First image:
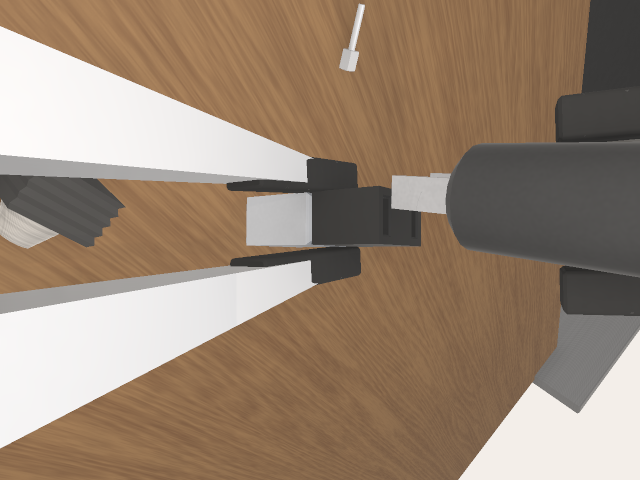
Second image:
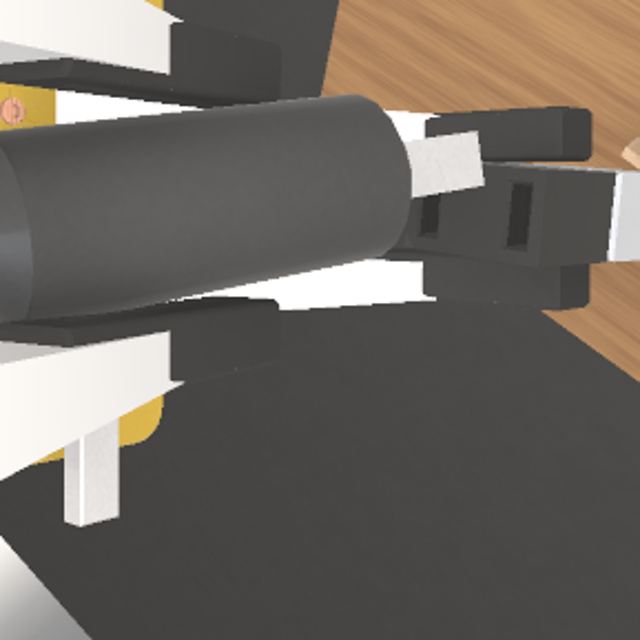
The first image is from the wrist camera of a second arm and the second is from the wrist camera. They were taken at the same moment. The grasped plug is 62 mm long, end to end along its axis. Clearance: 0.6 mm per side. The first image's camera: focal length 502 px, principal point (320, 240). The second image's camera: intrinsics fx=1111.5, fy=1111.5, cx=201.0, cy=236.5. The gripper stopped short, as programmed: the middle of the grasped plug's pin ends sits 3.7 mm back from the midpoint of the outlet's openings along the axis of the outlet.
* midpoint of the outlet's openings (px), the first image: (401, 218)
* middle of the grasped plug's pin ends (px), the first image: (412, 189)
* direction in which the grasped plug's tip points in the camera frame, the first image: [-0.69, -0.13, 0.72]
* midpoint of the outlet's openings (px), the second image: (471, 210)
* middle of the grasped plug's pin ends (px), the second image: (439, 163)
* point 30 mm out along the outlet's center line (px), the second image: (306, 211)
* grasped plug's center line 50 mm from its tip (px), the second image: (65, 221)
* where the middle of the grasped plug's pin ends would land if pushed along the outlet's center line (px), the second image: (457, 164)
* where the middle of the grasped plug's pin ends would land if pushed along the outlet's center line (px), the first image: (395, 191)
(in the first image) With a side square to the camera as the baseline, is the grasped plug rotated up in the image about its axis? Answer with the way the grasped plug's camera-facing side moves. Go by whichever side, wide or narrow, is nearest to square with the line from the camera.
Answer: no
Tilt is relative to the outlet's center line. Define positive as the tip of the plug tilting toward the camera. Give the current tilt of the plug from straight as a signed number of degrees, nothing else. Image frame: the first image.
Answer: -11.0
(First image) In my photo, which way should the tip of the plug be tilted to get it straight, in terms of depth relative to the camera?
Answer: Toward the camera
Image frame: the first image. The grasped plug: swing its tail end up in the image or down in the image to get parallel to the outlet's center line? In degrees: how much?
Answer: up, 7.3 degrees
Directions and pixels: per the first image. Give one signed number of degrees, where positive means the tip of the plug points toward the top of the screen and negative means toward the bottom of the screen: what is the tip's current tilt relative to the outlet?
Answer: 7.3
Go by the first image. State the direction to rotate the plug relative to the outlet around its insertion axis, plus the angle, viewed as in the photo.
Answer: clockwise, 9.9°
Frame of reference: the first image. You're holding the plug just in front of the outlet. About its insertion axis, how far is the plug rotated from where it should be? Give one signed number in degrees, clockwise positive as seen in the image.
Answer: -9.9°
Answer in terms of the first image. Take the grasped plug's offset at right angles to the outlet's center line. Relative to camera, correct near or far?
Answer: Far
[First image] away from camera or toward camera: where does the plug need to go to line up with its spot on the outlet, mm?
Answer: away from camera, 1.9 mm
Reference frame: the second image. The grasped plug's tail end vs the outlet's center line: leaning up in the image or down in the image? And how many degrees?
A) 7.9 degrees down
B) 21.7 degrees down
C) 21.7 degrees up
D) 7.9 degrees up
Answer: A
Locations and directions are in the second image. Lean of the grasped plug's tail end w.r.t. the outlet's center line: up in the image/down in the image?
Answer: down
